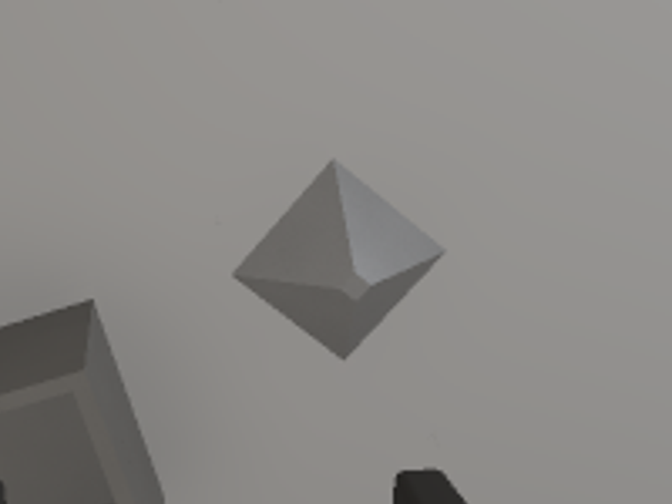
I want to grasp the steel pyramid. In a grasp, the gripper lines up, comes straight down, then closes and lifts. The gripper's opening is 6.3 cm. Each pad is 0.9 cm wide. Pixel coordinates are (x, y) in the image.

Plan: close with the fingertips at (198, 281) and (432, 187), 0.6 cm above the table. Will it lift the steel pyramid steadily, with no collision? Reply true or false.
false
